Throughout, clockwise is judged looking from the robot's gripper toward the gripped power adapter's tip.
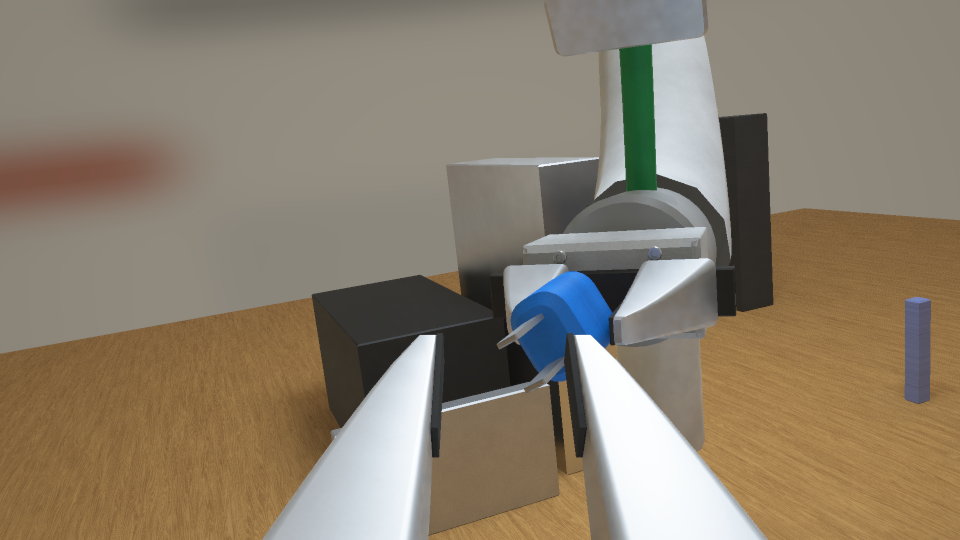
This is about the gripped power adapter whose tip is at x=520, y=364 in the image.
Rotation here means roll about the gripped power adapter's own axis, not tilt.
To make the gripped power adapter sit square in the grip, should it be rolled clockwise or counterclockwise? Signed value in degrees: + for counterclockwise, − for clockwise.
28
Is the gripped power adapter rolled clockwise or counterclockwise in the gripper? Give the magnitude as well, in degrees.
clockwise, 28°
